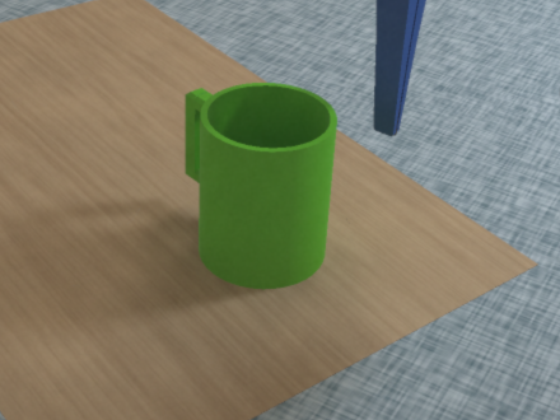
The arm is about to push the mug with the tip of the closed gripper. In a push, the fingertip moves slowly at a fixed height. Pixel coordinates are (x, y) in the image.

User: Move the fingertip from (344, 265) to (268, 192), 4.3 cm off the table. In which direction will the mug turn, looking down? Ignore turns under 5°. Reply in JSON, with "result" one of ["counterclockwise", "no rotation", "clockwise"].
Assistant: {"result": "no rotation"}
